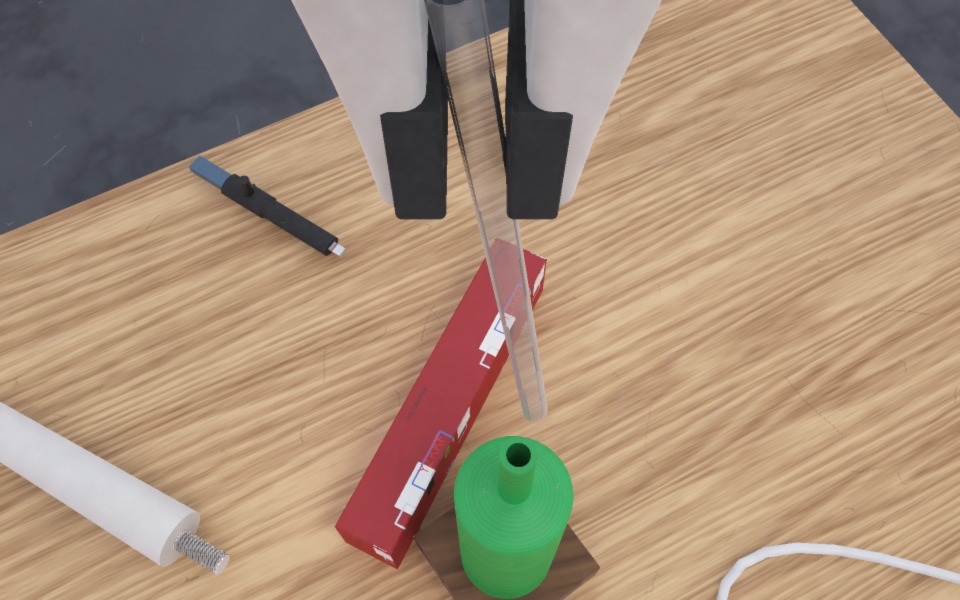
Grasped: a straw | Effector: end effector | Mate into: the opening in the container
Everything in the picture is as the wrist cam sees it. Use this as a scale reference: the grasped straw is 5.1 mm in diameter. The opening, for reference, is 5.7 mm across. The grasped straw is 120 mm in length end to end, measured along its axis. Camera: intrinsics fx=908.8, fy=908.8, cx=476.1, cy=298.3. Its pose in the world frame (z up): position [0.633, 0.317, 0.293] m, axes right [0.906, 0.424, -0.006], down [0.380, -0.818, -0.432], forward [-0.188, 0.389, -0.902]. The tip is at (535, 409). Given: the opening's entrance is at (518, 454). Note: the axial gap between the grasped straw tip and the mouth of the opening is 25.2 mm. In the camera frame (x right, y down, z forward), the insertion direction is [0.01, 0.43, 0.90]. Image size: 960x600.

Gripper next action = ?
Swing the straw's rear end 6.1° right and 2.2° away from the camera, pivoting on its tip. Shift the straw 2.1 mm left and 2.7 mm towards the camera. Then slide it straight in.

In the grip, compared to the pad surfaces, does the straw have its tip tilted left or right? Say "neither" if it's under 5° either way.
right

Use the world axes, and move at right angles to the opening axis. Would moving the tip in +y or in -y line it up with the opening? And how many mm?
3.1 mm -y

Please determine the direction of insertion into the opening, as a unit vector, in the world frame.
[0.00, 0.00, -1.00]

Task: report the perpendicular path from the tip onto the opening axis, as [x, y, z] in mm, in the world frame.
[-1.3, -3.1, 0.0]

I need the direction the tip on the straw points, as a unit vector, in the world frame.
[0.09, 0.07, -0.99]

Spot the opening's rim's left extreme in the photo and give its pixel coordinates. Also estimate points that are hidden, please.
(506, 453)

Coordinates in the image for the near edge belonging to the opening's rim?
(516, 467)

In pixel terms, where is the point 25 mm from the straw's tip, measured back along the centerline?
(526, 368)

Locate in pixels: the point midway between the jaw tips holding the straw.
(476, 159)

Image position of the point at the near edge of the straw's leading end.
(533, 421)

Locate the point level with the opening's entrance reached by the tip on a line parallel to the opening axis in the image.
(529, 445)
